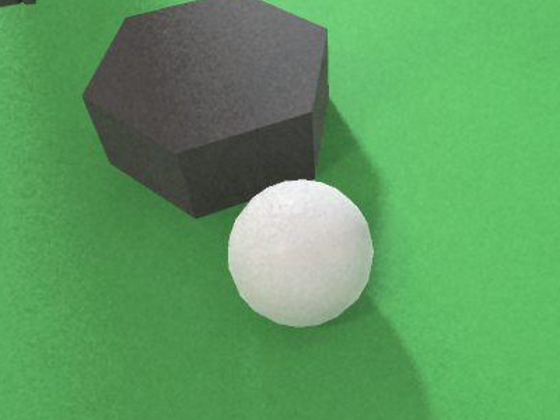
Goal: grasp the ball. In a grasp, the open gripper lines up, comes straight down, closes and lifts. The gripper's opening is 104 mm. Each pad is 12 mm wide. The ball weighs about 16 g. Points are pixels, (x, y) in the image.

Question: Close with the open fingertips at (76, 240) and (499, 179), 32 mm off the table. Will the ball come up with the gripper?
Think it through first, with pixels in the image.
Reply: Way in: clear.
The fingers overlap it by 5 mm from their tips.
They meet a corner or a slope.
That's too steep for friction to hold.
Answer: No
